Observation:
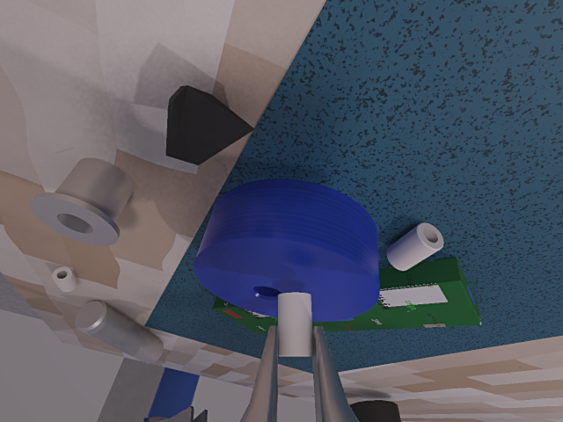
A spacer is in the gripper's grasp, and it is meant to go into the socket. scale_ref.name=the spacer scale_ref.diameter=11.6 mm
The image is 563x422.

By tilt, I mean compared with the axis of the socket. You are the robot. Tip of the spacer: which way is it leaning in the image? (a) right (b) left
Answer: b

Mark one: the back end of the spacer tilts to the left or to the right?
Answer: right

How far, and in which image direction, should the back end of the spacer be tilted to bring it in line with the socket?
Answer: 9.9° to the left

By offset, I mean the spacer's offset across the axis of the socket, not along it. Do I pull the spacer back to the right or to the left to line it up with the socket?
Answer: left

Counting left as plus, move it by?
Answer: 10.6 mm

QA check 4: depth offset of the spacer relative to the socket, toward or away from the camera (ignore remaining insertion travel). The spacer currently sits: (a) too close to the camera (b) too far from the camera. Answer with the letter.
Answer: a

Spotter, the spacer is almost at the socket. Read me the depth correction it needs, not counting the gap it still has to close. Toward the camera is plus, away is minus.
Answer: -22.2 mm

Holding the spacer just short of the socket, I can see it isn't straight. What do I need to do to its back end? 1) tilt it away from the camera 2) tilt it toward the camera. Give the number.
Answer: 2

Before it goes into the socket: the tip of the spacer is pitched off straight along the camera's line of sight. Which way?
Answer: Toward the lens
